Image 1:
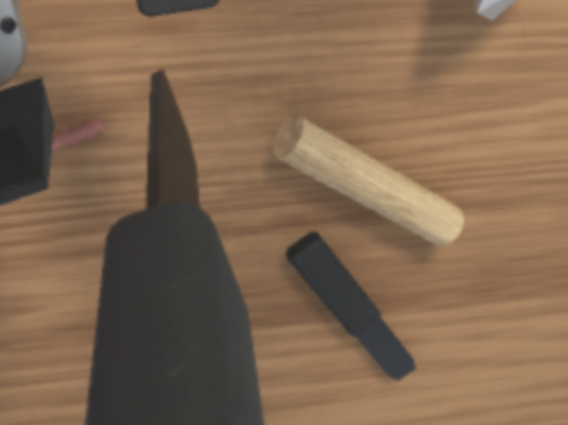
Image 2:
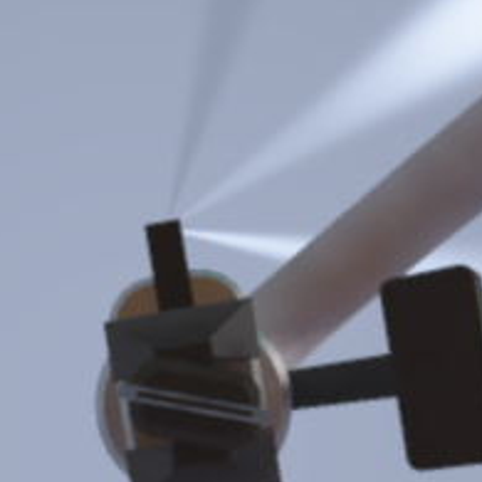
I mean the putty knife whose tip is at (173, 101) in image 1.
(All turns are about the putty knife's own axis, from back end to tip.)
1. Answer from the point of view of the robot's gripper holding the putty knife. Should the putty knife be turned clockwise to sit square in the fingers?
Yes
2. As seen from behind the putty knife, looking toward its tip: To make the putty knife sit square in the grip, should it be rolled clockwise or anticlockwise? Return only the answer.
Clockwise
